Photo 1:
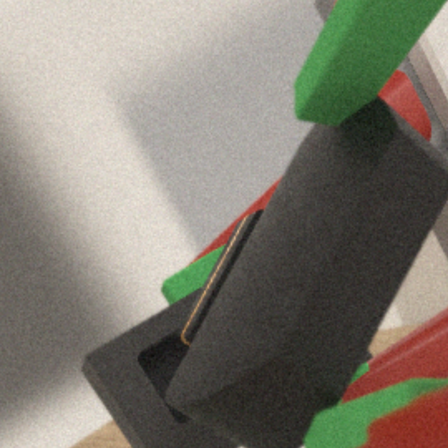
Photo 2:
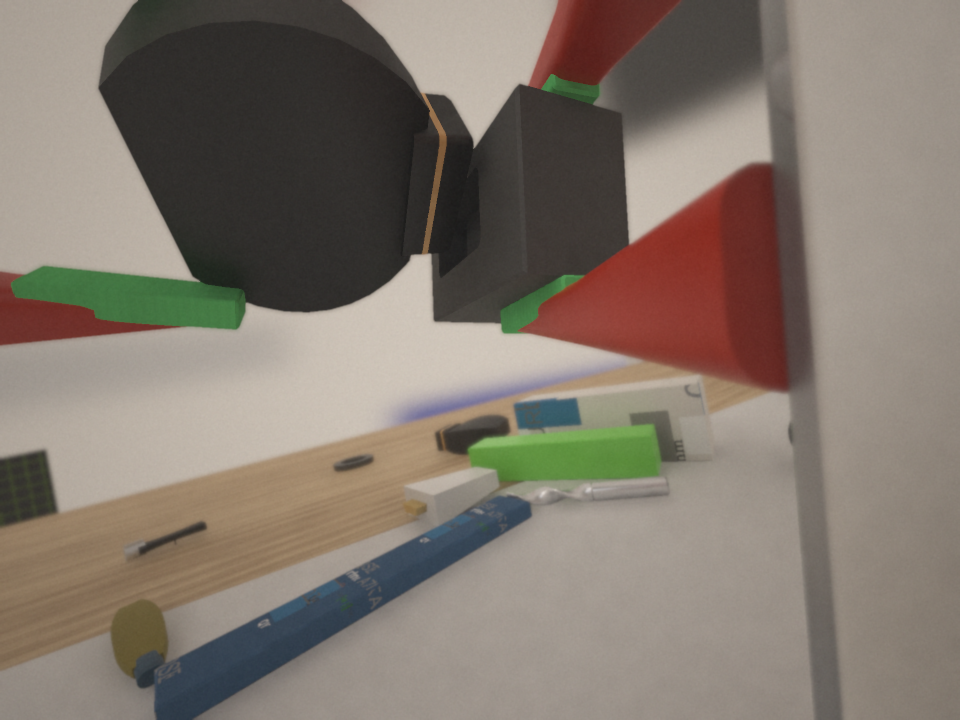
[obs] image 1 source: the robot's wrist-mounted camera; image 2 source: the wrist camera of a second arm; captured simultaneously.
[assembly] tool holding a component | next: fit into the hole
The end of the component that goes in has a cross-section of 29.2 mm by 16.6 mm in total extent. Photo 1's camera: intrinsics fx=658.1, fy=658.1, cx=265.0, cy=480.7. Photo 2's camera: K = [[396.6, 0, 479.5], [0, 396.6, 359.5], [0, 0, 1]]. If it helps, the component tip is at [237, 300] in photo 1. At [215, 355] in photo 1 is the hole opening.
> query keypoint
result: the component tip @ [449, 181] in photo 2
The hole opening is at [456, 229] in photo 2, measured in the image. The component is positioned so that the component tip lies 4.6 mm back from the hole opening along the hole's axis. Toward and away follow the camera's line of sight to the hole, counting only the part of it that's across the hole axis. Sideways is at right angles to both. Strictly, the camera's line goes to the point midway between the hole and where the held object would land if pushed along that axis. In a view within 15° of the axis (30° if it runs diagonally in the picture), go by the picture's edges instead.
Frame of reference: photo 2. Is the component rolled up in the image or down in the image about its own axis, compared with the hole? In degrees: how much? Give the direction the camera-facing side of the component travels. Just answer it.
up, 29°
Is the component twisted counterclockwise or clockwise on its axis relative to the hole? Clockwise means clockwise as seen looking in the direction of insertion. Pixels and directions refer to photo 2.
counterclockwise
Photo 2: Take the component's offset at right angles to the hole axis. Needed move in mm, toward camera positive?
-5 mm
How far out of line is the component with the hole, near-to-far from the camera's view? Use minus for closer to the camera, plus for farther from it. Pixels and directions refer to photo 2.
-5 mm
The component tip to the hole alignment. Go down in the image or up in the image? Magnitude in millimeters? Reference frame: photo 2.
down, 11 mm
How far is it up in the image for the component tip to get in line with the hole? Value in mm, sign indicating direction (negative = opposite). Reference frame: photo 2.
-11
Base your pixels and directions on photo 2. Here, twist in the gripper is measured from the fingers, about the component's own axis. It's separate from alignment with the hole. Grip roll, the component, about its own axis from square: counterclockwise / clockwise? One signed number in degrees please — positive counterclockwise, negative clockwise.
-28
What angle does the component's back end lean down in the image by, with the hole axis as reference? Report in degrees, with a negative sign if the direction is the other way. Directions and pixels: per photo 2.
8
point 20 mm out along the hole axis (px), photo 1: [239, 338]
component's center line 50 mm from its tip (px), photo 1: [353, 269]
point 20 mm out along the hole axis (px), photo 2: [374, 219]
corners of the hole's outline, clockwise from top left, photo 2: [477, 163], [480, 244], [439, 279], [437, 218]
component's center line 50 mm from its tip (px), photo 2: [187, 181]
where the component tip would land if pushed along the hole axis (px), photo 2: [468, 184]
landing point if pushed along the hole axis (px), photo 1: [232, 305]
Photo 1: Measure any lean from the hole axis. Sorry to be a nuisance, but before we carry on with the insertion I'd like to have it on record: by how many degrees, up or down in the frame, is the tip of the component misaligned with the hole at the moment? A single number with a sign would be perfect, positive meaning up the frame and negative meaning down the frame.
+8°
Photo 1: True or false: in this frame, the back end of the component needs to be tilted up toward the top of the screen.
True
